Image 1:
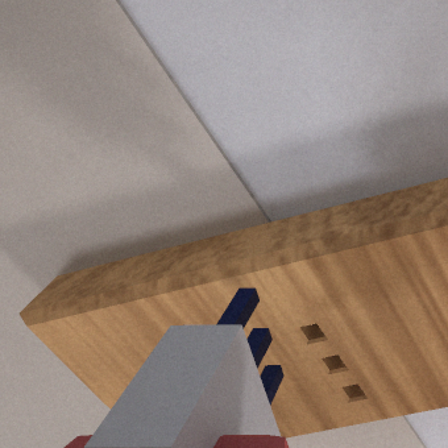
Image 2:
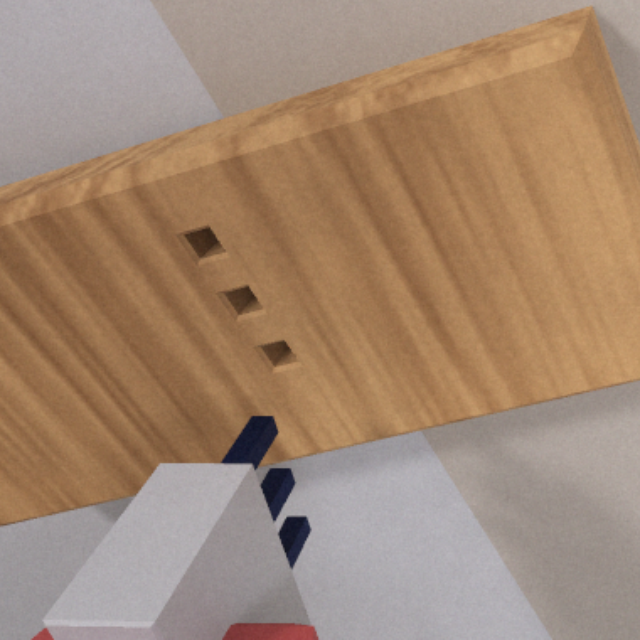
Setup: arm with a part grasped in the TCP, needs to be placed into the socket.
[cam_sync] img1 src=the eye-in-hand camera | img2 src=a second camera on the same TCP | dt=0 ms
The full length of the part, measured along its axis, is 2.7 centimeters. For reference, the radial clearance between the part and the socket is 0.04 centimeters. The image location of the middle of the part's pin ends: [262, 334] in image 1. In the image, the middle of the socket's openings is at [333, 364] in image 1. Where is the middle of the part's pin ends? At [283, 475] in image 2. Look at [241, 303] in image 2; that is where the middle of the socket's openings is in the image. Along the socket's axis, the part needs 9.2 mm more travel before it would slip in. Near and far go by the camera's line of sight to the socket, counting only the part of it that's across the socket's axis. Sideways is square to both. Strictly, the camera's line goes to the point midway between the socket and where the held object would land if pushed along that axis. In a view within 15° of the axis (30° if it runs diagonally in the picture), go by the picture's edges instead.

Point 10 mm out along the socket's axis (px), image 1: [313, 415]
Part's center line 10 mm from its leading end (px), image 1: [232, 390]
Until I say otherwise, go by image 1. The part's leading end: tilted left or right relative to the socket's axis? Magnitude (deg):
0°
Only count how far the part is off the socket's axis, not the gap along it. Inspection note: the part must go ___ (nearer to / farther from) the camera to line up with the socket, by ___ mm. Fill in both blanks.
Farther from, 14 mm
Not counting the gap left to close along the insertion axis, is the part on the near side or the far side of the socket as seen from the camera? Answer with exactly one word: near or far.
near
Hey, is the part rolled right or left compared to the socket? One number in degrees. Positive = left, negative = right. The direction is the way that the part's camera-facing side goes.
-16
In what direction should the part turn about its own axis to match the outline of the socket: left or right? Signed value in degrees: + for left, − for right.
16
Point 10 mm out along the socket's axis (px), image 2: [196, 358]
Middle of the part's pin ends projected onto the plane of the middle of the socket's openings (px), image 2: [313, 420]
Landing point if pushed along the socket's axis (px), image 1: [286, 290]
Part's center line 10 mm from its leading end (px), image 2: [241, 548]
